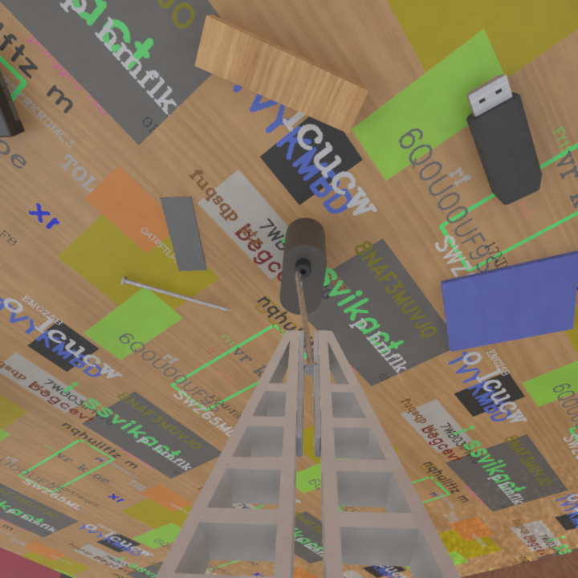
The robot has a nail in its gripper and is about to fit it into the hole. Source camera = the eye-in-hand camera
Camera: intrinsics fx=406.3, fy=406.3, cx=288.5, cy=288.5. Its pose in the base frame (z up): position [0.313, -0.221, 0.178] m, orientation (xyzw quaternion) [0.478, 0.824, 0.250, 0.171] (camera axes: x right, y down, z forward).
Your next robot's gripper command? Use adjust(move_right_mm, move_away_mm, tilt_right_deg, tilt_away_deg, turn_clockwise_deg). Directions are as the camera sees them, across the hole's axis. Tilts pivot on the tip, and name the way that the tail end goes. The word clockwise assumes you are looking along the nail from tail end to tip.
adjust(2.6, 1.3, -6, 2, 0)
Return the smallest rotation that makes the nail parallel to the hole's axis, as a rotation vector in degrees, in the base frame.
[4, 5, 0]
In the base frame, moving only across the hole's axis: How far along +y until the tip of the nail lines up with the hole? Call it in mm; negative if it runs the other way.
2.9
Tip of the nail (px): (297, 269)
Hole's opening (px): (303, 272)
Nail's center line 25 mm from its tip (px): (302, 303)
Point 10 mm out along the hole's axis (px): (302, 285)
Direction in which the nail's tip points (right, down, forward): [-0.06, -0.55, 0.84]
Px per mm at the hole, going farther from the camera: 2.0
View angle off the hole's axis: 33°
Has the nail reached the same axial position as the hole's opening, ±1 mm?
Yes
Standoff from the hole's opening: 0.2 mm
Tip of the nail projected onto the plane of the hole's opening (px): (297, 269)
